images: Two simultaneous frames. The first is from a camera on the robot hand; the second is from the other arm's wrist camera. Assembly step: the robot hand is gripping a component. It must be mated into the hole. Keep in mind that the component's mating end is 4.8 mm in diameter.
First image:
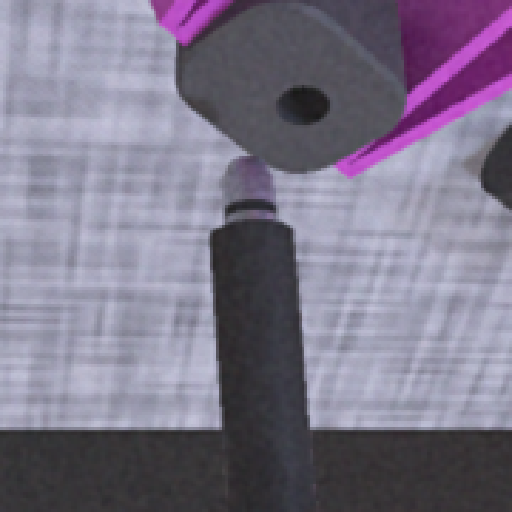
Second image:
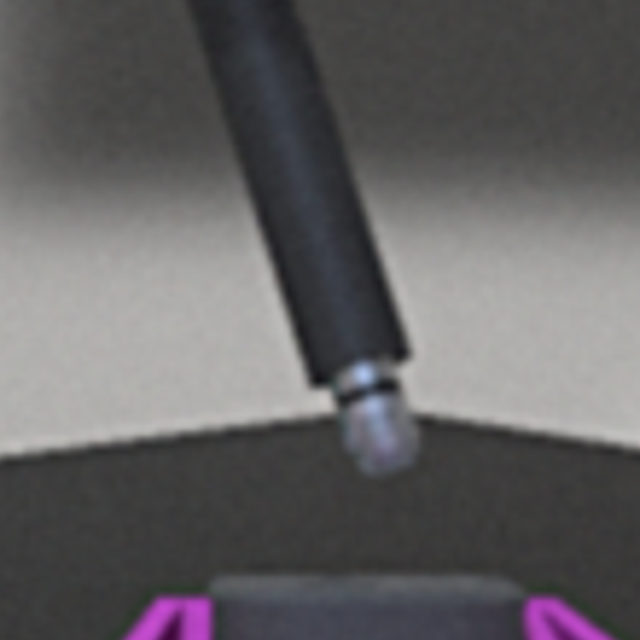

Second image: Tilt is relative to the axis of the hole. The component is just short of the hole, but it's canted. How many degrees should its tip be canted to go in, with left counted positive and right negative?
+17°

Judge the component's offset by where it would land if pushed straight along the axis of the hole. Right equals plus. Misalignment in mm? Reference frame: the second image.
3.3 mm

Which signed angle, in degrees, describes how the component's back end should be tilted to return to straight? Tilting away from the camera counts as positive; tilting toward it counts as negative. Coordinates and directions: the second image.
-8°

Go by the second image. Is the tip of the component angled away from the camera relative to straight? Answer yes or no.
no

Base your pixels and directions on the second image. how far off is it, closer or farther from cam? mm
farther, 4.1 mm

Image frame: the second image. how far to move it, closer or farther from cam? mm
closer, 4.1 mm

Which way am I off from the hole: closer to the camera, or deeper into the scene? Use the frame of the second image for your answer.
Deeper into the scene.
